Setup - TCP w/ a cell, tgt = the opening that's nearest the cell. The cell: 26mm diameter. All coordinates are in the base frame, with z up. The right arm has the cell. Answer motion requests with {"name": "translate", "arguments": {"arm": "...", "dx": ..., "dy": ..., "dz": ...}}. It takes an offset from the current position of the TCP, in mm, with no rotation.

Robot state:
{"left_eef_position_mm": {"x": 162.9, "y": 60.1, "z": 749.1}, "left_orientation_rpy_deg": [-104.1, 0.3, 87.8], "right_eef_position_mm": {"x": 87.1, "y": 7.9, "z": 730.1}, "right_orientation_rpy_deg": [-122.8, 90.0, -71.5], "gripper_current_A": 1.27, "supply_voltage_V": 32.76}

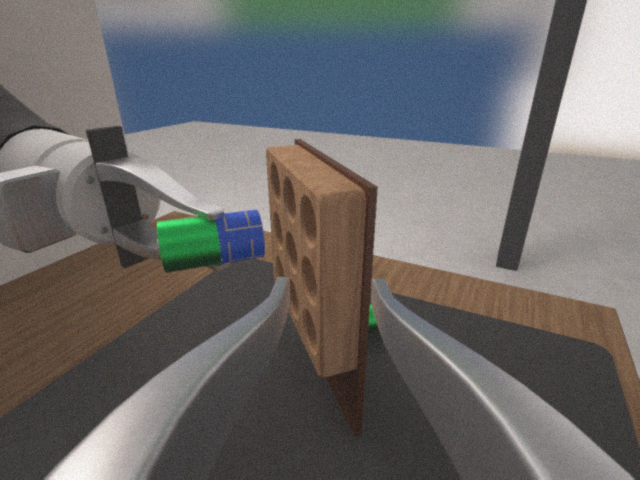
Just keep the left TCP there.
{"name": "translate", "arguments": {"arm": "left", "dx": 0.0, "dy": 0.0, "dz": 0.0}}
